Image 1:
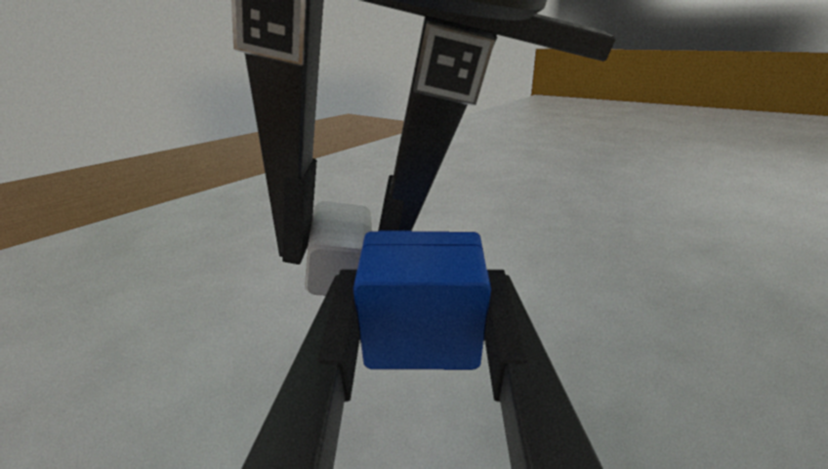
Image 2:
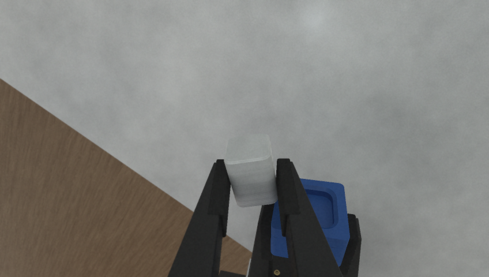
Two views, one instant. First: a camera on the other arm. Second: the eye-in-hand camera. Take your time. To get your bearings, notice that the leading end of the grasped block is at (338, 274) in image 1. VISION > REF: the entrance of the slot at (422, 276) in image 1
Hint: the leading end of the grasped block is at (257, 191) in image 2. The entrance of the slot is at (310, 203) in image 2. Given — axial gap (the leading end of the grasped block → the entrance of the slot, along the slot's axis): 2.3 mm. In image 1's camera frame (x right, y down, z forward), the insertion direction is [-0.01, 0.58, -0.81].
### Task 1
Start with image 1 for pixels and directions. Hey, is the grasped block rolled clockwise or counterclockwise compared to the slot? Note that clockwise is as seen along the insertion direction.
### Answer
Counterclockwise
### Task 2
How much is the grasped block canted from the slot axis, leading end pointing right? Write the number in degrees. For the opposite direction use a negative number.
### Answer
+7.9
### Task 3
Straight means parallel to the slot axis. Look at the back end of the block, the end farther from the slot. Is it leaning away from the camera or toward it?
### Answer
Away
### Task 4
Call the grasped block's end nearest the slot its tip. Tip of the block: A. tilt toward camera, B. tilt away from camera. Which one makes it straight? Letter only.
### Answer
B
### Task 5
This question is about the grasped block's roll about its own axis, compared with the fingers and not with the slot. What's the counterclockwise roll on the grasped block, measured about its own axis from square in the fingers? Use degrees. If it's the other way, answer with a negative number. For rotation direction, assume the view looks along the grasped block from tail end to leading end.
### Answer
-0.2
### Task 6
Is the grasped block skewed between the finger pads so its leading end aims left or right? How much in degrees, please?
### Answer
Right, 9.1 degrees
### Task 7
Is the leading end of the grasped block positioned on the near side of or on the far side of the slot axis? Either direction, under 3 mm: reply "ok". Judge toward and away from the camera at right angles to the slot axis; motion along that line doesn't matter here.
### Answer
Far side
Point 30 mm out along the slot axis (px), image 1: (422, 225)
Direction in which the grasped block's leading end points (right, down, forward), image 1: [0.13, 0.57, -0.81]
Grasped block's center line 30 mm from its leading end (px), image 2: (247, 146)
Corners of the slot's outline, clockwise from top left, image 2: (289, 184), (332, 190), (335, 227), (284, 219)
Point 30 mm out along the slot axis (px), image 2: (316, 159)
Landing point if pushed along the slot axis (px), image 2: (257, 194)
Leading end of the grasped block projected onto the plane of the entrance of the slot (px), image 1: (337, 279)
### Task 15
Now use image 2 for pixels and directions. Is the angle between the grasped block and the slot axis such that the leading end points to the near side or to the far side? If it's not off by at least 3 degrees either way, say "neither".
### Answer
neither
